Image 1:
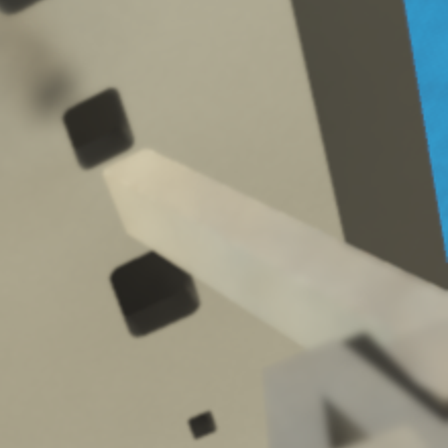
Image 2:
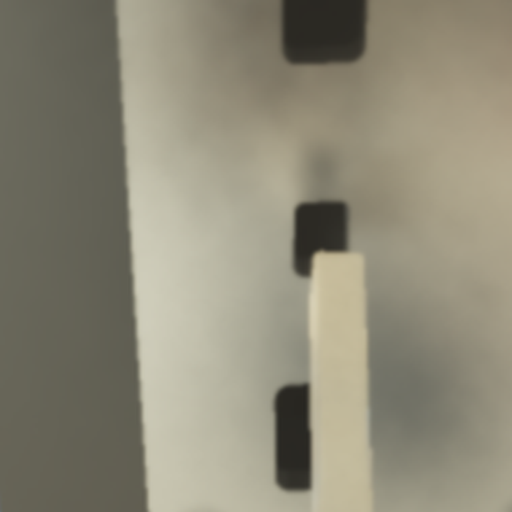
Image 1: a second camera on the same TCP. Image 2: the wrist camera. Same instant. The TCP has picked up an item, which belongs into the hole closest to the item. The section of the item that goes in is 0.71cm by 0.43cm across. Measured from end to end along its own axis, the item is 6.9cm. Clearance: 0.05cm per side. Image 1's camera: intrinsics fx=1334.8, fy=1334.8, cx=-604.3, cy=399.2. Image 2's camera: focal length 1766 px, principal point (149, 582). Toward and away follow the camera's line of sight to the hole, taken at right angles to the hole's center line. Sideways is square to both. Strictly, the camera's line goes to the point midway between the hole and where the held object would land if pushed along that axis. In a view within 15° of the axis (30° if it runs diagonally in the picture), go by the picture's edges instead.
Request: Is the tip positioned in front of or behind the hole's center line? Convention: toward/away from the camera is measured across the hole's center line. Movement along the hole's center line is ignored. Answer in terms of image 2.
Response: In front
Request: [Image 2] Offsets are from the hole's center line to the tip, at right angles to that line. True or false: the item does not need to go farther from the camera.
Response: False
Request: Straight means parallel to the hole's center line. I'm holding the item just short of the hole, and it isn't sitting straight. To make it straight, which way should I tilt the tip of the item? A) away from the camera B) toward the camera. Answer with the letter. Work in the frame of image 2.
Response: A
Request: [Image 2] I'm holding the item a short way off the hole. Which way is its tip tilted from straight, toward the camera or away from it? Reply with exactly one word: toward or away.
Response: toward
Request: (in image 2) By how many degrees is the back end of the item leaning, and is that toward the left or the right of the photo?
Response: 6°, toward the left.
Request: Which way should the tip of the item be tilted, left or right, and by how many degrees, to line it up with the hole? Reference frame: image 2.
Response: Left, 6 degrees
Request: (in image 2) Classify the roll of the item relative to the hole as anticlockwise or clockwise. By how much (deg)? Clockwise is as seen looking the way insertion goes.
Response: Clockwise, 3°
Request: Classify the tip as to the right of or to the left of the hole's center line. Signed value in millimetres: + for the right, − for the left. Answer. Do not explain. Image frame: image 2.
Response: +0.9
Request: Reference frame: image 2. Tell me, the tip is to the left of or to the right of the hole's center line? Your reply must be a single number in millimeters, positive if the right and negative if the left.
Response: +0.9
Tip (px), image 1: (138, 192)
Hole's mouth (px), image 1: (98, 129)
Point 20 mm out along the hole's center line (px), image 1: (204, 247)
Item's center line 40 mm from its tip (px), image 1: (394, 335)
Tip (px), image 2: (336, 277)
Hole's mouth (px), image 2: (321, 239)
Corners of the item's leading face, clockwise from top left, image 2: (315, 251), (363, 252), (356, 302), (309, 301)
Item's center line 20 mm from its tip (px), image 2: (340, 463)
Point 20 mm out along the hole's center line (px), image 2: (338, 355)
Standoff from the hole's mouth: 9.0 mm
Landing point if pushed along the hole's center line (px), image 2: (328, 228)
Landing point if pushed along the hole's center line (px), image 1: (94, 142)
